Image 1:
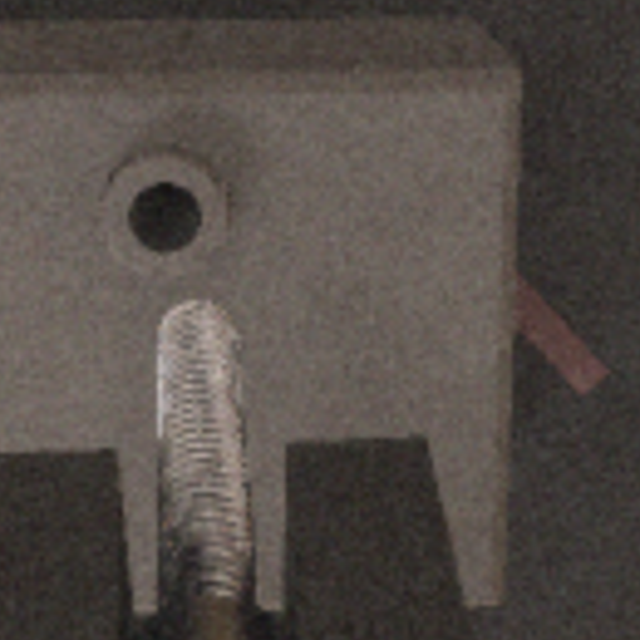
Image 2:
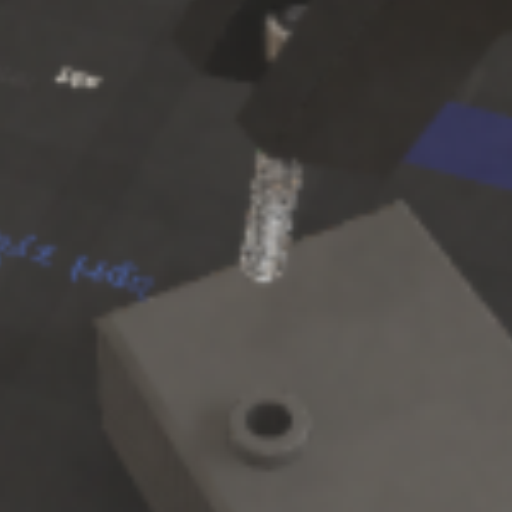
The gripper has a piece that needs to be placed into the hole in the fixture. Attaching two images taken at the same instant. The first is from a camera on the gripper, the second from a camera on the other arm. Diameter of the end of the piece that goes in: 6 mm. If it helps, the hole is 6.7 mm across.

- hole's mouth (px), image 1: (165,217)
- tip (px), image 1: (197,334)
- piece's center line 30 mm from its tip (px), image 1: (206,578)
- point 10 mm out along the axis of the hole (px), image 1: (164,251)
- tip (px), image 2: (261,268)
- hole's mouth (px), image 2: (268,419)
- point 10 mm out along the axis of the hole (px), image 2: (269,375)
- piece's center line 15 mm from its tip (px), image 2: (276,186)
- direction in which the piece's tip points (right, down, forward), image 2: [-0.14, 0.76, 0.63]
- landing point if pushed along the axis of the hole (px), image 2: (259,407)
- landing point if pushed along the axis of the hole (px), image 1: (193,216)
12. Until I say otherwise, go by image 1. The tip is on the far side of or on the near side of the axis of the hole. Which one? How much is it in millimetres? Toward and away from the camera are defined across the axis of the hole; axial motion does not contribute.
near side, 0.1 mm
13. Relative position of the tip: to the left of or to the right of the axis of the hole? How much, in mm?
right, 2.6 mm
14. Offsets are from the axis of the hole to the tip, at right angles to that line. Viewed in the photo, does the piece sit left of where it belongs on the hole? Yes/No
No
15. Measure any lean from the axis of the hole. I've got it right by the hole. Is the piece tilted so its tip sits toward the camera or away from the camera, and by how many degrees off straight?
Tip toward the camera, 7°
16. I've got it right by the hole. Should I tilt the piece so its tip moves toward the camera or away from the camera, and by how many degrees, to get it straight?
Tip away from the camera, 7°
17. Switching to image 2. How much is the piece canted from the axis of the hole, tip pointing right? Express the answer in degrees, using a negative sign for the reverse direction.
-6
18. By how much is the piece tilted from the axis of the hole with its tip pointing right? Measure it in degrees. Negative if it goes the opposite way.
-6
